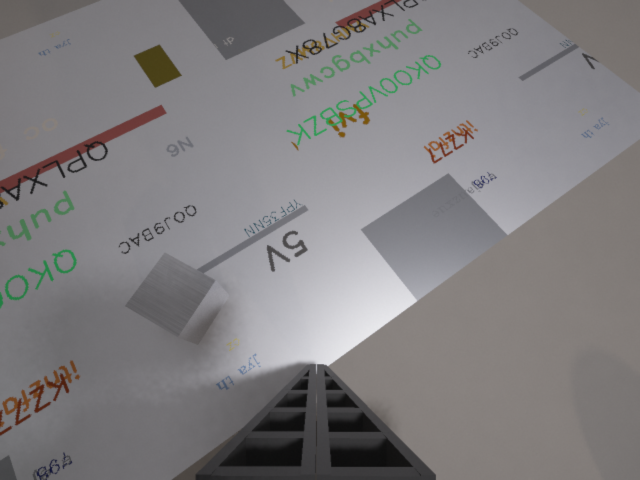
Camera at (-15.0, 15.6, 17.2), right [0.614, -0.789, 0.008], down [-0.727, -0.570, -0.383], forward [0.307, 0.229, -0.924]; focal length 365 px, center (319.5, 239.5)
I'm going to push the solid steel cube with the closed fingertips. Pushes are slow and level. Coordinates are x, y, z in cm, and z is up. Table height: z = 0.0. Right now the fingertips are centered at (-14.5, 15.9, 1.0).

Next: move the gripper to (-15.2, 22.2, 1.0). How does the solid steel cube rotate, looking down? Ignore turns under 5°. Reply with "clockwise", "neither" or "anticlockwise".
anticlockwise
